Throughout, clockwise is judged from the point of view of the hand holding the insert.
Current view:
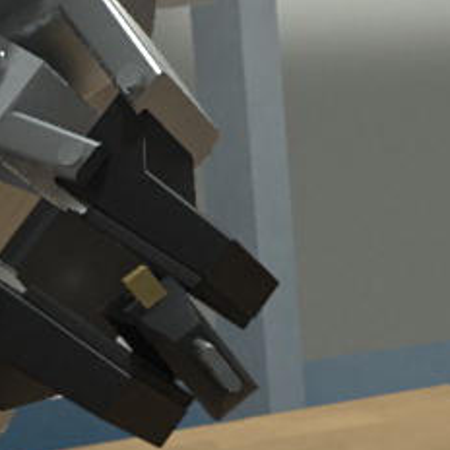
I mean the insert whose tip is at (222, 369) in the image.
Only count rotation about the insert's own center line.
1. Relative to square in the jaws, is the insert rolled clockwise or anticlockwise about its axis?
Anticlockwise
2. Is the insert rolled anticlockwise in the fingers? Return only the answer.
Yes
